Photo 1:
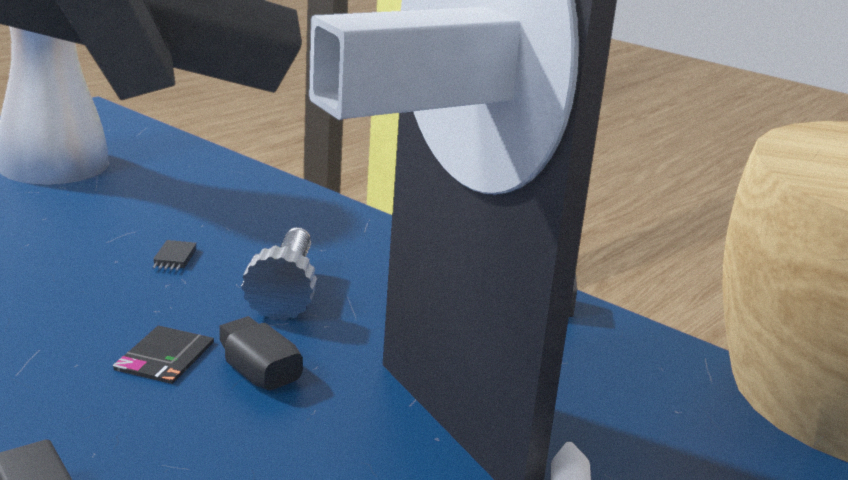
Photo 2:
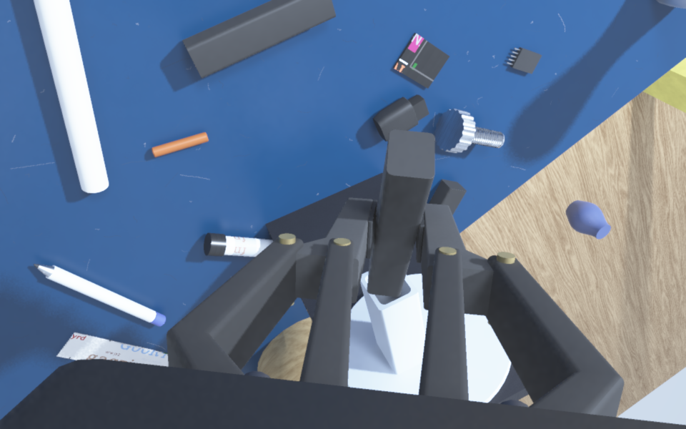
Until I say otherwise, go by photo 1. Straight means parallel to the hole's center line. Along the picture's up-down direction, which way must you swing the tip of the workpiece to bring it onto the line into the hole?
Upward
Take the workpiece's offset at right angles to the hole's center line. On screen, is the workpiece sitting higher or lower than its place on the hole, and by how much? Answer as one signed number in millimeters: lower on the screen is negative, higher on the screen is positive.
+4.6 mm
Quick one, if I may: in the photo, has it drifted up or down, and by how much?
Up, 4.6 mm
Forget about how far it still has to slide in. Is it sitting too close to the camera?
Yes
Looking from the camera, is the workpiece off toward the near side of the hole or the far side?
Near side
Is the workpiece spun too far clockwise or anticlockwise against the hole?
clockwise
